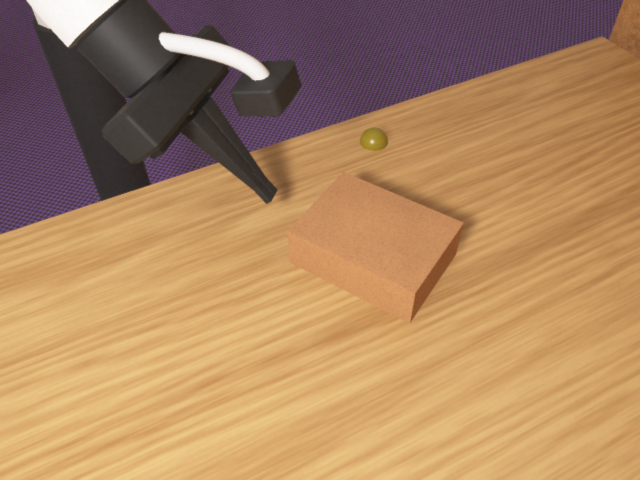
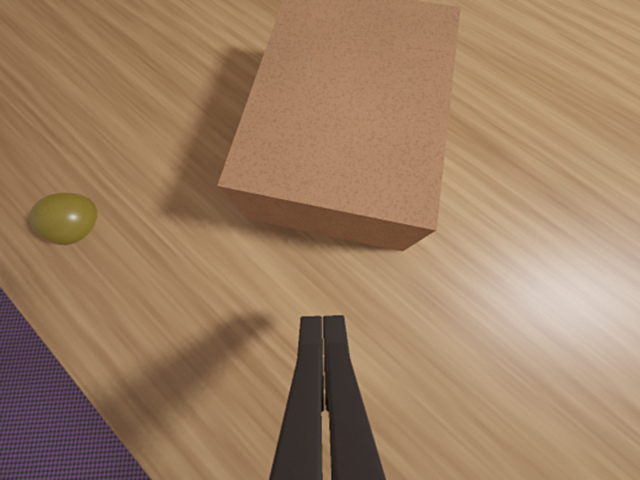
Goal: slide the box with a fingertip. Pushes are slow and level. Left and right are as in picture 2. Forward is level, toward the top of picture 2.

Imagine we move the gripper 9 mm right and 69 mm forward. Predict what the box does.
It slides along with almost no turn.

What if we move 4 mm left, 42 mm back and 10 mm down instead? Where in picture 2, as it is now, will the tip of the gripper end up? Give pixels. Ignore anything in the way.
(313, 428)

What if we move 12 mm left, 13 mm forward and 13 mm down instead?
(296, 291)

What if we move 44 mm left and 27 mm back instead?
(207, 396)

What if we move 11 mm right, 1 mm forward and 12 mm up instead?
(352, 322)

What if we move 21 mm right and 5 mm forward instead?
(372, 308)

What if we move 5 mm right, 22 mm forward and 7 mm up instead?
(333, 265)

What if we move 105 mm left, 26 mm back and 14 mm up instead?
(6, 406)
